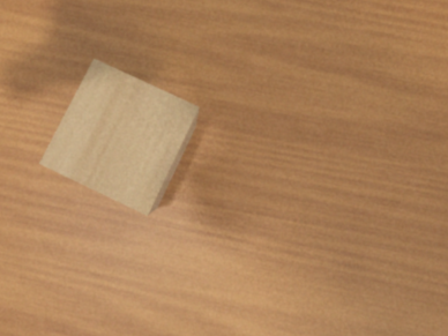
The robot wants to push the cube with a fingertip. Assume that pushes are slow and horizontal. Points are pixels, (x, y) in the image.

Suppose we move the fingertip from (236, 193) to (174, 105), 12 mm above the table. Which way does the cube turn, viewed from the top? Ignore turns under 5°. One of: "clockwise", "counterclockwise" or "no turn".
counterclockwise

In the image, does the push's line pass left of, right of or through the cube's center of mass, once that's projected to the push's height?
Right of it

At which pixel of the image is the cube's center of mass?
(129, 142)
